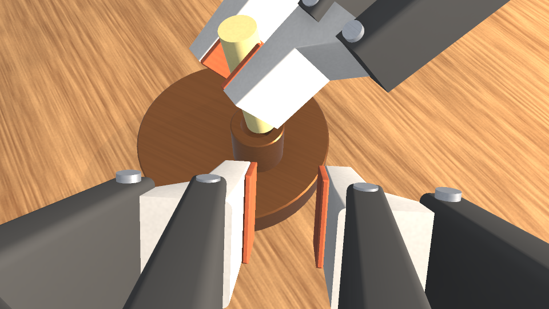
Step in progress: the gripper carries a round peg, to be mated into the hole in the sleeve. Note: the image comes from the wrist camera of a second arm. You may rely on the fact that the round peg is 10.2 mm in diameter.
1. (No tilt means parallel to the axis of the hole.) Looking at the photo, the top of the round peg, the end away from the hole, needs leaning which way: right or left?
right
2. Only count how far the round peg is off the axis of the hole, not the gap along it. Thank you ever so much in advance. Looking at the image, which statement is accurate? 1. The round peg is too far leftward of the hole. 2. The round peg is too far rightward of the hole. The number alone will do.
2
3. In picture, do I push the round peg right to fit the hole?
No
